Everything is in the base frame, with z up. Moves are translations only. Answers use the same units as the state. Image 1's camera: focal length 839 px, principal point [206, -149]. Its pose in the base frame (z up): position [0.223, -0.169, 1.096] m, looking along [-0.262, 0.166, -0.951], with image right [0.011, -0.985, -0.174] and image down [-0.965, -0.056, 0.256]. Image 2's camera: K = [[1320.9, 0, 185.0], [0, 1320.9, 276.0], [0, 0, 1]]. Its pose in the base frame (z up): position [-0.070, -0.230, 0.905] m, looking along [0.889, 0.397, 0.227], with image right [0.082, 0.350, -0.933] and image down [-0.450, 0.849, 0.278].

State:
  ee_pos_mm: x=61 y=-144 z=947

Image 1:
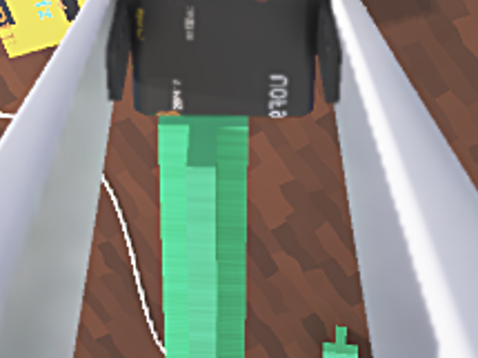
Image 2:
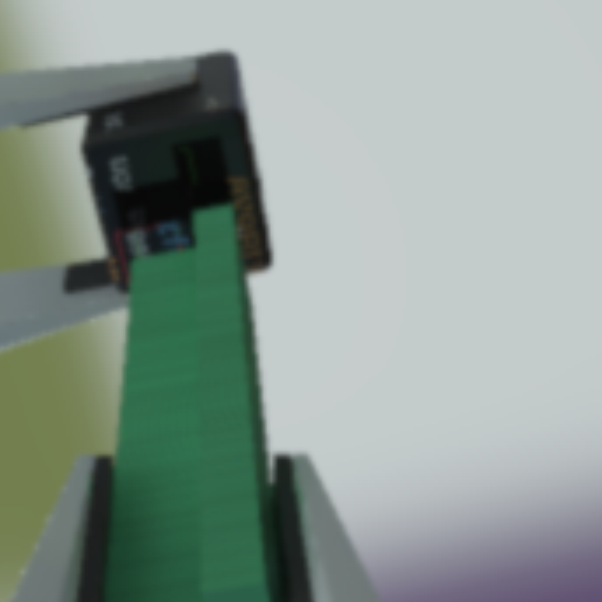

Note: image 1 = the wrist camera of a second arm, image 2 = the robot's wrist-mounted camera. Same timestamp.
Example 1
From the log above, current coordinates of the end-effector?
x=61 y=-144 z=947

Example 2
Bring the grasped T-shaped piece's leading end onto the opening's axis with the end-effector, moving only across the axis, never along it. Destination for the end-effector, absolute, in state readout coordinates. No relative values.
x=61 y=-150 z=948

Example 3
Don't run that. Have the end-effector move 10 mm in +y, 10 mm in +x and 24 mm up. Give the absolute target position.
x=71 y=-134 z=971
